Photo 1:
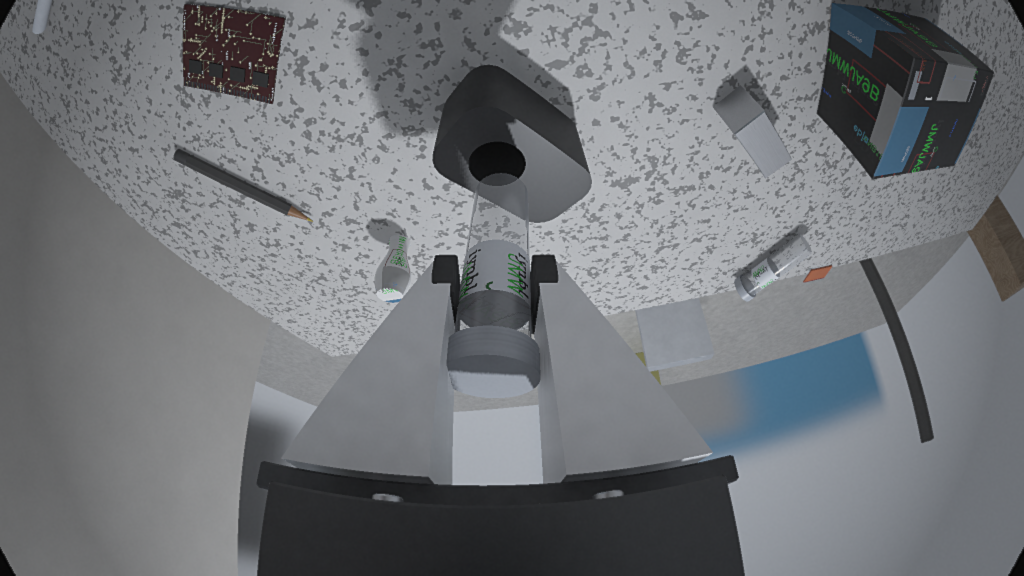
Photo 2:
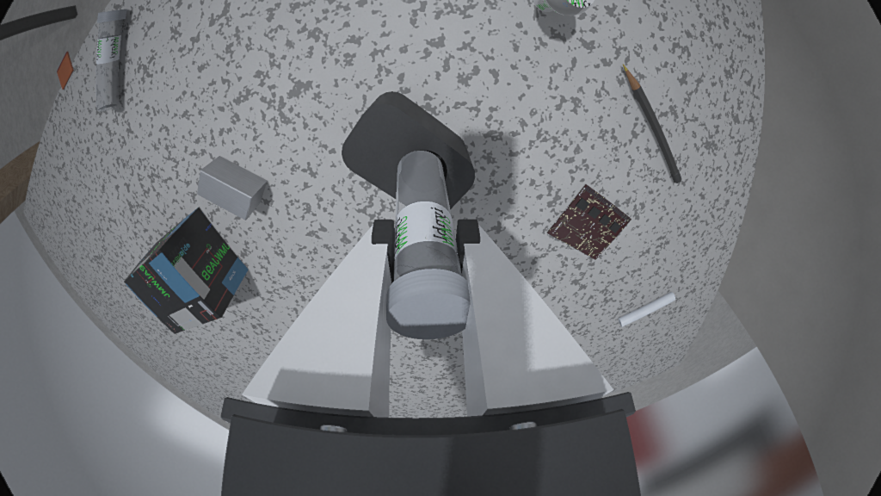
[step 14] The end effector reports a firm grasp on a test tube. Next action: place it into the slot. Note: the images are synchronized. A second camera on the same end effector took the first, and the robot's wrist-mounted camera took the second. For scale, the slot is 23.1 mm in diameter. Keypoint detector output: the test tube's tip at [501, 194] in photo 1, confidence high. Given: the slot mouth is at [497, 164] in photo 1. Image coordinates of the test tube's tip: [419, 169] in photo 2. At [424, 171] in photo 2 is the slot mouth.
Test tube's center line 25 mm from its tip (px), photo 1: [498, 236]
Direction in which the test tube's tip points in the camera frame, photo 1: [0.02, -0.76, 0.65]
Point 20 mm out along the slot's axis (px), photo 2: [423, 189]
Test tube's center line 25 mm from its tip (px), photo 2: [422, 202]
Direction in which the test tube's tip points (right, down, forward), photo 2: [-0.09, -0.71, 0.70]
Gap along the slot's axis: 11.0 mm
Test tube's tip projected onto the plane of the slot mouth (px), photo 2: [420, 160]
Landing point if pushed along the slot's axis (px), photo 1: [501, 176]

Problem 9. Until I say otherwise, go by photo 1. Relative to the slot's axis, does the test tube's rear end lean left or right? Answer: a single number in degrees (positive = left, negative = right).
+3

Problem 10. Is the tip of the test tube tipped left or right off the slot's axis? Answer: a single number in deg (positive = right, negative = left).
+3

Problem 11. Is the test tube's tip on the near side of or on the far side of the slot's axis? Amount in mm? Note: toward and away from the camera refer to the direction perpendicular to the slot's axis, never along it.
6.0 mm to the far side

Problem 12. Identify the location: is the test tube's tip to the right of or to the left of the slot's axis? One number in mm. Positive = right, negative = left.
+1.7

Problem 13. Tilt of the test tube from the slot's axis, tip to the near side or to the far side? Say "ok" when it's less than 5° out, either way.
Far side

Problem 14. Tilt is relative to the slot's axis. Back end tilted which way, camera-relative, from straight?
Toward the camera.

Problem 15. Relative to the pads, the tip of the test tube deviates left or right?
Right

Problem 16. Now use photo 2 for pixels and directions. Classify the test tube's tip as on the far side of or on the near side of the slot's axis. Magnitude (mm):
5.9 mm to the near side

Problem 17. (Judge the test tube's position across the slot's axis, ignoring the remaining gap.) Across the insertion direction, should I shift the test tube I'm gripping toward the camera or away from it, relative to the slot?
I should shift it away from the camera.
